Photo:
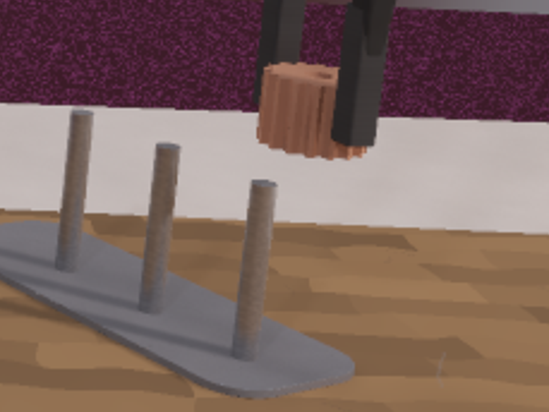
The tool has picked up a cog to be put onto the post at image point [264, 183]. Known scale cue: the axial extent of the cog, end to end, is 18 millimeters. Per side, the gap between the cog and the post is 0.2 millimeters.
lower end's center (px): (310, 145)
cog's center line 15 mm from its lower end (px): (317, 86)
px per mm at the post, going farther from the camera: 1.1
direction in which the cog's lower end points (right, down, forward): [-0.08, 0.98, 0.16]
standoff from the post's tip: 0.0094 m
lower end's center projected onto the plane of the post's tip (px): (306, 181)

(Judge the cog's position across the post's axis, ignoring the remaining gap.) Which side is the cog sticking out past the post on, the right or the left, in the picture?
right

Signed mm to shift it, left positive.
10.0 mm

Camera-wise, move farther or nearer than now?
Nearer
